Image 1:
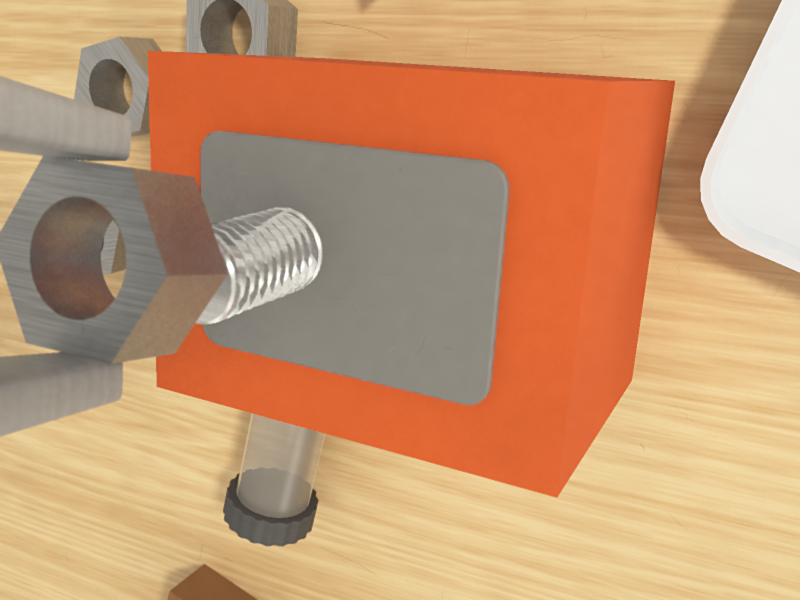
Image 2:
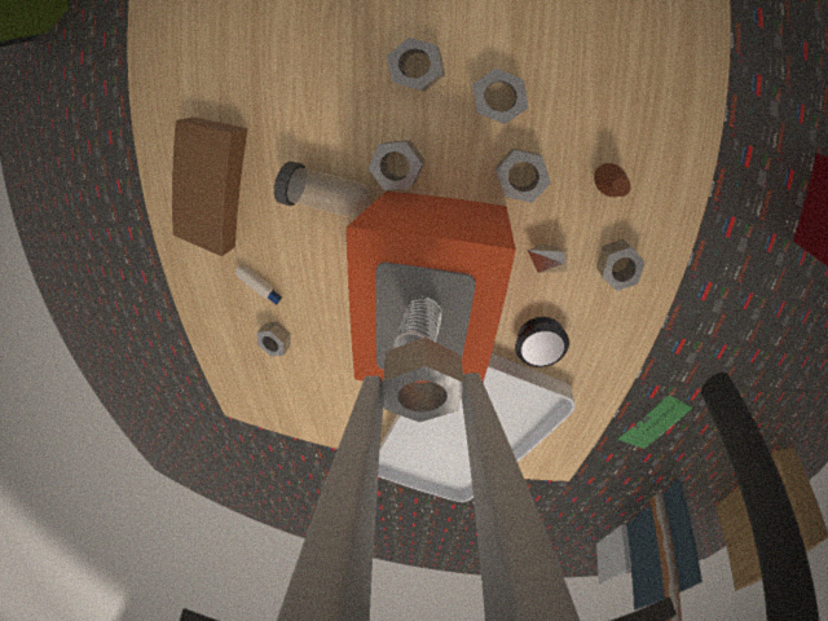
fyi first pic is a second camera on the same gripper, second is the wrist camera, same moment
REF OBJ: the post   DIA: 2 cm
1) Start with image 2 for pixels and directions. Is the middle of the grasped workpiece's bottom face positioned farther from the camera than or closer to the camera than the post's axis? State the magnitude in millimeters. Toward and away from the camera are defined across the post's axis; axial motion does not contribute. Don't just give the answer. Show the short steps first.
Image 2: leading end at (421, 367), post at (413, 349)
Image 1: leading end at (144, 258), post at (194, 278)
Let g be the gap along the axis, d the offset away from image 2's camera, and s the offset to the right in image 2
s ≈ 6.1 mm
In image 2 it looks 6.6 mm out along the axis: 0.66 g + 0.75 d - 0.02 s = 6.6
In image 1 it looks 7.3 mm out along the axis: 0.67 g - 0.64 d - 0.38 s = 7.3
Solving: g = 12.5 mm, d = -2.0 mm
So: 2.0 mm closer
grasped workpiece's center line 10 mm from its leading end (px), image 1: (106, 258)
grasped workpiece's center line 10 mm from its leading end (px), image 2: (422, 384)
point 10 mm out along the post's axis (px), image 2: (408, 363)
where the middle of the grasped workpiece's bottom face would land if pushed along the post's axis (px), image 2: (426, 349)
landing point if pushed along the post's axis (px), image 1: (189, 246)
